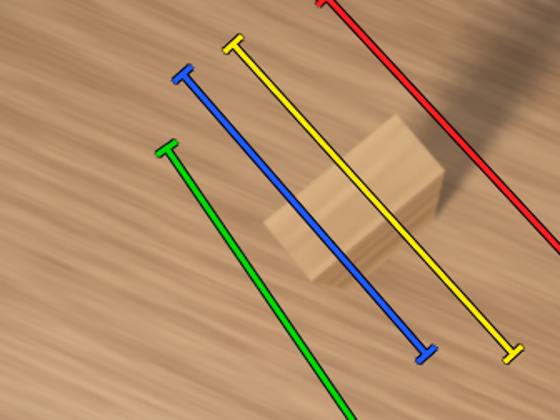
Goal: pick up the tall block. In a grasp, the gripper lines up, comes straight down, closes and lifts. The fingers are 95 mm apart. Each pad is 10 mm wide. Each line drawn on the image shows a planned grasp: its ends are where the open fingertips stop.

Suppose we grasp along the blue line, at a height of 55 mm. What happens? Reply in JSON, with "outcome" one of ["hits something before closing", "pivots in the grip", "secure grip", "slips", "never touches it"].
{"outcome": "secure grip"}
